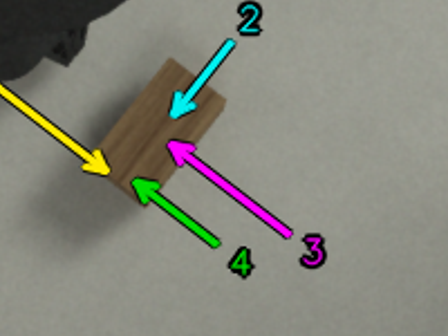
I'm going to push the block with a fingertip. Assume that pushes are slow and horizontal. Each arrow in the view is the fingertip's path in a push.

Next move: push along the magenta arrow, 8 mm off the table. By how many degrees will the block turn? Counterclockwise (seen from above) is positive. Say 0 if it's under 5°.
0

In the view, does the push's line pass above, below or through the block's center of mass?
Through it

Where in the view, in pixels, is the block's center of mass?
(157, 133)

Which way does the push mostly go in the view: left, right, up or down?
left
